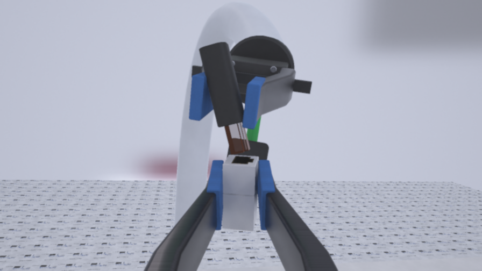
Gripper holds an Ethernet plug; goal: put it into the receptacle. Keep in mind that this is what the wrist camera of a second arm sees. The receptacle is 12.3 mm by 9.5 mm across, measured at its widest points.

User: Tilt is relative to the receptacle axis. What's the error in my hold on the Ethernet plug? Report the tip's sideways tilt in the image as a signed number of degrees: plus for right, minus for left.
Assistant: 15°
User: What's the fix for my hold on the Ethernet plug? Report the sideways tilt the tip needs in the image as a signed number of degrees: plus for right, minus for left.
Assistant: -15°
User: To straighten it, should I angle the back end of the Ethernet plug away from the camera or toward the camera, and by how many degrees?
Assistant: Toward the camera, 10 degrees
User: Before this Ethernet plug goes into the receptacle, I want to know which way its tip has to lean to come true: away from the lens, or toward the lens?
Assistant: Away from the lens
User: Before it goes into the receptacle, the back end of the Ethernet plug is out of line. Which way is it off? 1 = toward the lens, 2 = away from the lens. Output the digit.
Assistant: 2
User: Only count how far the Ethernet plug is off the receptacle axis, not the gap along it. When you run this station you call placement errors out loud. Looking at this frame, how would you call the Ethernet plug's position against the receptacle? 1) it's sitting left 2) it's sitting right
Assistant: 1
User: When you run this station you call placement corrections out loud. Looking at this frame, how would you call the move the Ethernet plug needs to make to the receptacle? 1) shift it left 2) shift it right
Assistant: 2
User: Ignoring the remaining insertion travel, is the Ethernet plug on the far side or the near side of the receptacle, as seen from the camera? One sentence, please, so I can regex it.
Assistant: It is on the near side.
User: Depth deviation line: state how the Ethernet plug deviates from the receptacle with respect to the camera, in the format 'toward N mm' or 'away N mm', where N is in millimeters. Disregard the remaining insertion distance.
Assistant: toward 4.3 mm
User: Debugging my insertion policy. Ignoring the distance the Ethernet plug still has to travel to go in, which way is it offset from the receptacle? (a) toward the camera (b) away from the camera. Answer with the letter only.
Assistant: a
